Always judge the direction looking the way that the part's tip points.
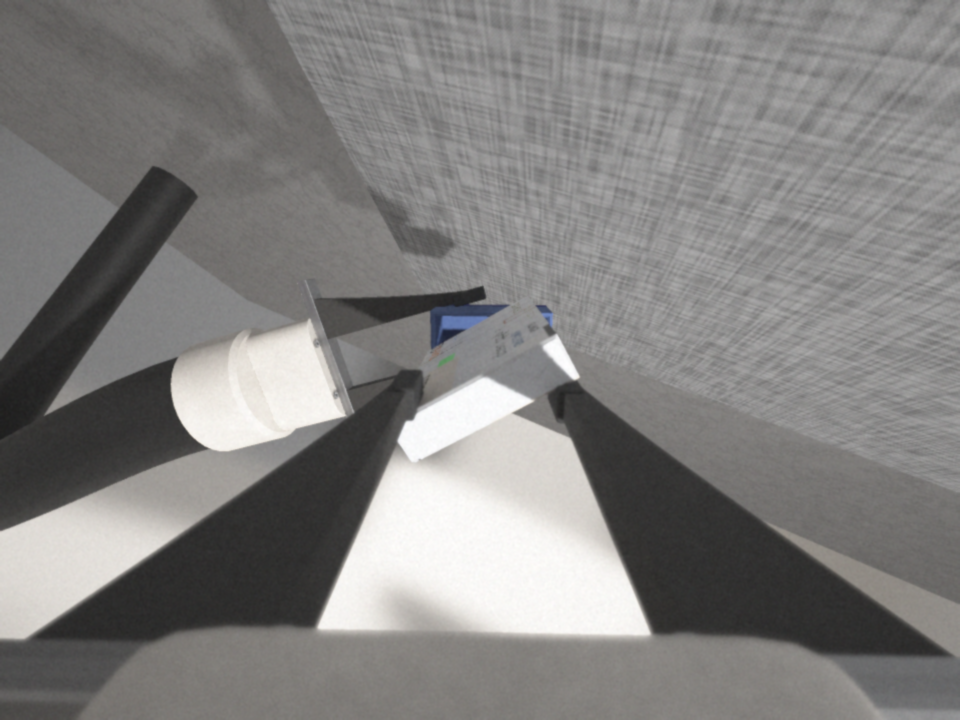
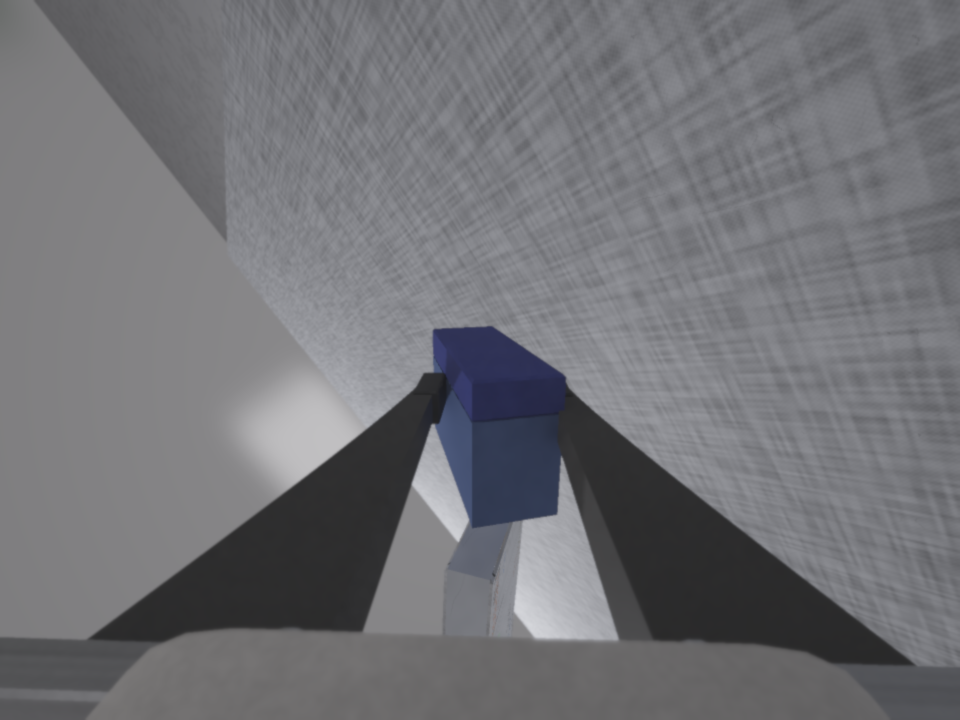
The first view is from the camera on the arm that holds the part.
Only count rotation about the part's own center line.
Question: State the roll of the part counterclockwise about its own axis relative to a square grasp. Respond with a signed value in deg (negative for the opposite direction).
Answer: 30

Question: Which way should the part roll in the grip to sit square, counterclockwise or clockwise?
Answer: clockwise
